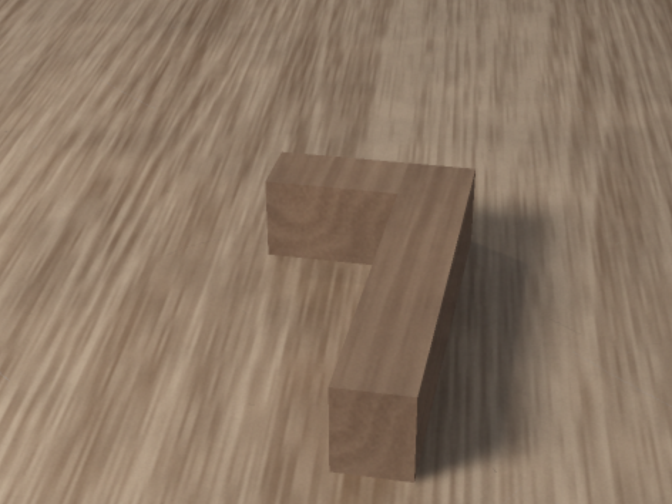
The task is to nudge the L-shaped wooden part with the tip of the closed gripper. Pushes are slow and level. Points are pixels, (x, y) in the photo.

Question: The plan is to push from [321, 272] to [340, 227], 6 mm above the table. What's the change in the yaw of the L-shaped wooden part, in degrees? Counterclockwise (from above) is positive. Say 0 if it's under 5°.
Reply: -12
